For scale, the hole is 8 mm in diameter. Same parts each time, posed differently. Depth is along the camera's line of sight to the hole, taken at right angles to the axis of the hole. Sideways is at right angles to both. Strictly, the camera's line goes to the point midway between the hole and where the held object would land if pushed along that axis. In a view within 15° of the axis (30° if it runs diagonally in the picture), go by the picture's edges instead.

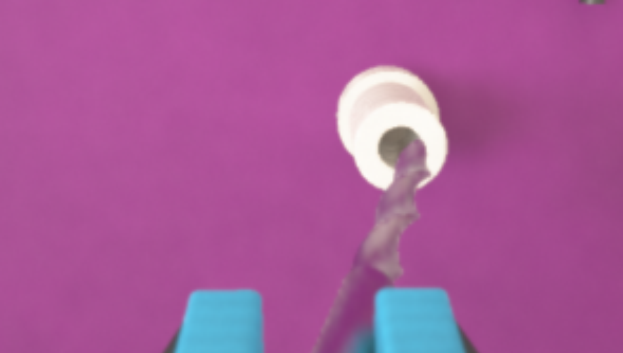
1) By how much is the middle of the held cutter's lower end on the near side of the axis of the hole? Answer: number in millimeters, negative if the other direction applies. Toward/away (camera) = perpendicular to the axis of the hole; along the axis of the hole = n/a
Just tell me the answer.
+1
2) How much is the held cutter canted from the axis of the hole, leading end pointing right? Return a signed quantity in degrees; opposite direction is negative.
+16
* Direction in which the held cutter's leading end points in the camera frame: [0.26, -0.28, 0.92]

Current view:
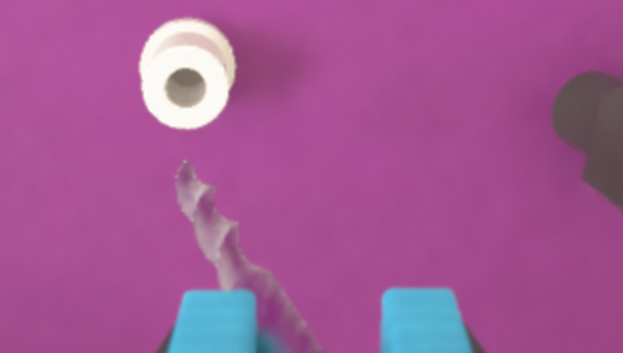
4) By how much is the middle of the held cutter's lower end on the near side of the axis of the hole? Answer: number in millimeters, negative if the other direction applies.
-8
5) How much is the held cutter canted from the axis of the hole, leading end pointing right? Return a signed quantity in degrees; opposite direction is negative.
-11
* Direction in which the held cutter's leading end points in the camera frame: [-0.35, -0.21, 0.91]

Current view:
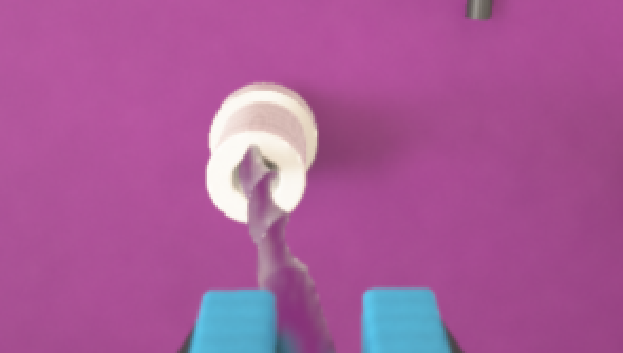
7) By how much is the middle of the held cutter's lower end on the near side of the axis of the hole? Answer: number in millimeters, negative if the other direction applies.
+3
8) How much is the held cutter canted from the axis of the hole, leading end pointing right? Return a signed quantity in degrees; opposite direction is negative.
-9
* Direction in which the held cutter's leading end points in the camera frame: [-0.18, -0.27, 0.95]

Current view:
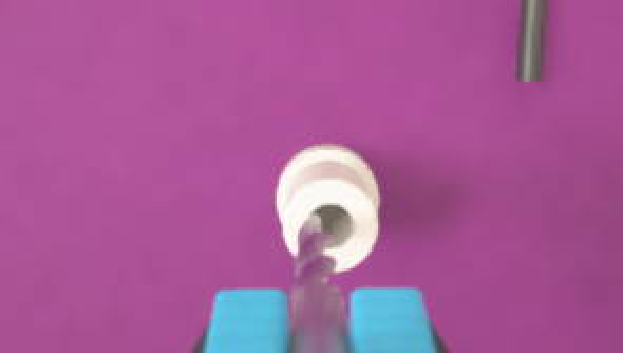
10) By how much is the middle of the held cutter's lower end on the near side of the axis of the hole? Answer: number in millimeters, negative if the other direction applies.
0
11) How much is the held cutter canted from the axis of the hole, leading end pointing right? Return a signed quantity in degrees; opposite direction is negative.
0
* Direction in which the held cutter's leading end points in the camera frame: [-0.02, -0.02, 1.00]

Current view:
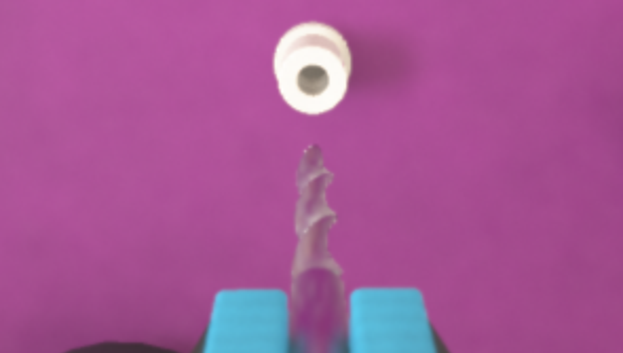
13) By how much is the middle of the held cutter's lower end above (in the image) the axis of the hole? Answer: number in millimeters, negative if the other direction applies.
0
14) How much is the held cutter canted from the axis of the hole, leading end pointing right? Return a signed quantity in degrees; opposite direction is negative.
0
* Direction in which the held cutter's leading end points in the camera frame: [-0.02, -0.26, 0.97]
